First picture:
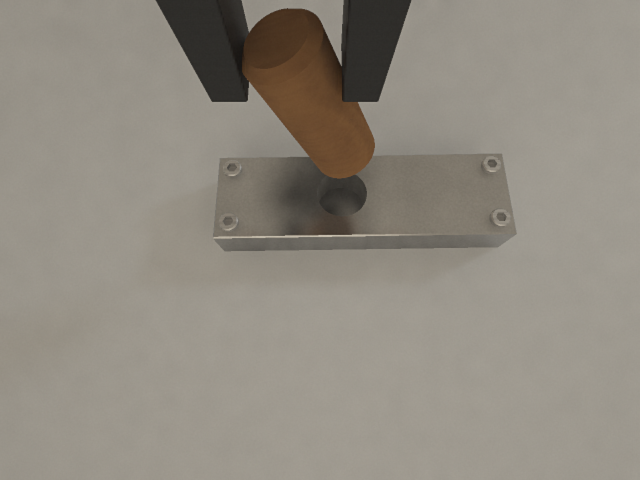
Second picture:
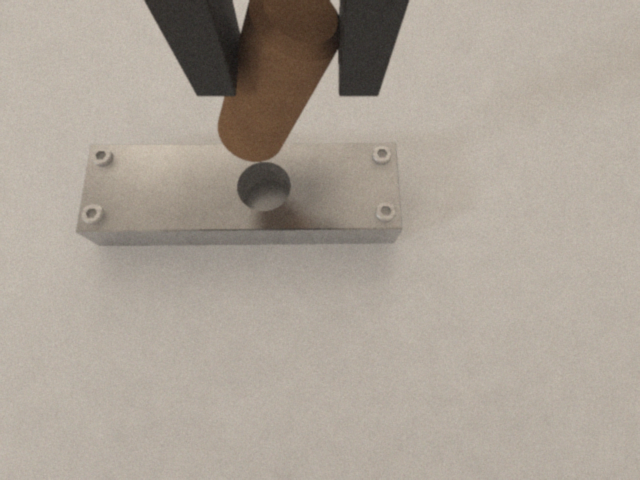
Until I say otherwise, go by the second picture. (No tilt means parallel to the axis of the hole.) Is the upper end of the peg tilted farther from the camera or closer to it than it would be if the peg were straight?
closer
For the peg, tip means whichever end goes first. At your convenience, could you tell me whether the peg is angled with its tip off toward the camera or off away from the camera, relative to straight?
Away
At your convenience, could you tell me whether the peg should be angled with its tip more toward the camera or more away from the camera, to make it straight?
Toward
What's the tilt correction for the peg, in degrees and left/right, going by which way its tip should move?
19° right
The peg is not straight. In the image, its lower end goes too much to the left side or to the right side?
left
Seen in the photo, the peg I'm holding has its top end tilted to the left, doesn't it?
No
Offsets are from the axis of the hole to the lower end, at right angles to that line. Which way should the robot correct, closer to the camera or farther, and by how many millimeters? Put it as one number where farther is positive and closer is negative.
-1 mm
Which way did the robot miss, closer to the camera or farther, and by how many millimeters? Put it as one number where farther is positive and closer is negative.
+1 mm
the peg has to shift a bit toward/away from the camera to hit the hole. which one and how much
toward, 1 mm
